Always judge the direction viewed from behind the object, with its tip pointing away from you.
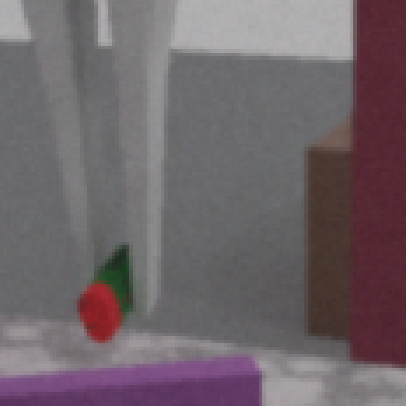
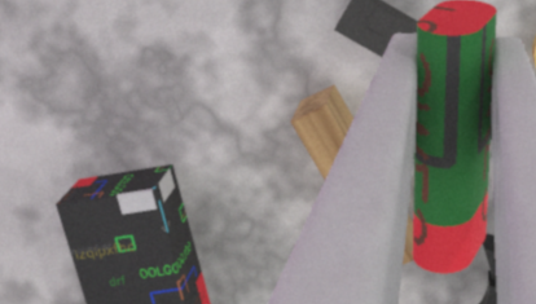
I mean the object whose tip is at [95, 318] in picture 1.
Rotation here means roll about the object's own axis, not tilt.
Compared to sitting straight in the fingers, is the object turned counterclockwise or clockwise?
Clockwise

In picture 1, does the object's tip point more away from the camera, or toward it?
Toward
